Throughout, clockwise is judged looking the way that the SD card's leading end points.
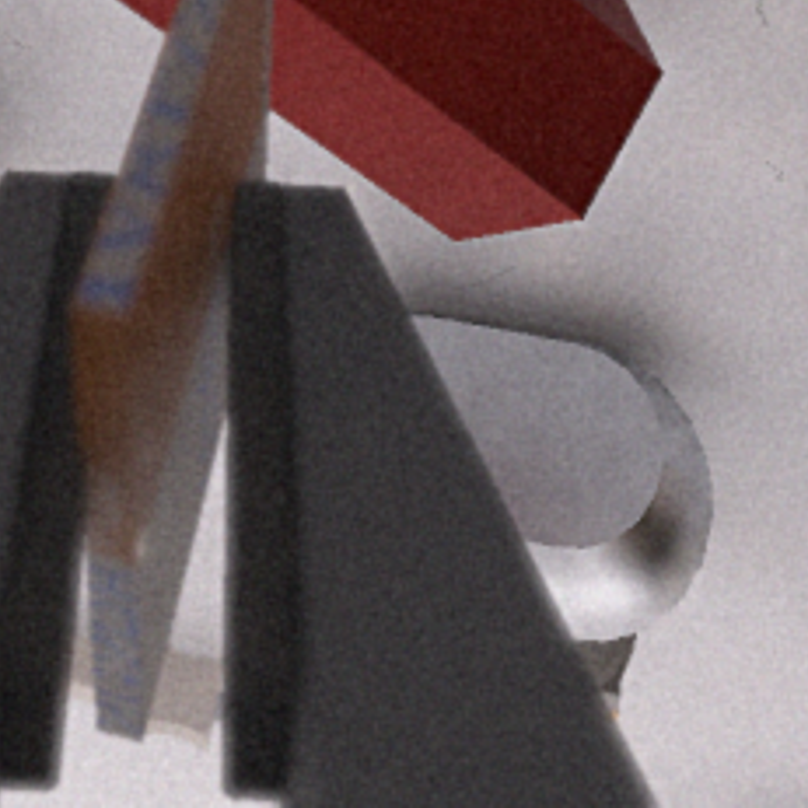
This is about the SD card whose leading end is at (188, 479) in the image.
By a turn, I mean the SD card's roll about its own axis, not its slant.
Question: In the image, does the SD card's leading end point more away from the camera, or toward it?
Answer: away
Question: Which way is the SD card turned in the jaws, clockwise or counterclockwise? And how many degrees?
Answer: 12° clockwise
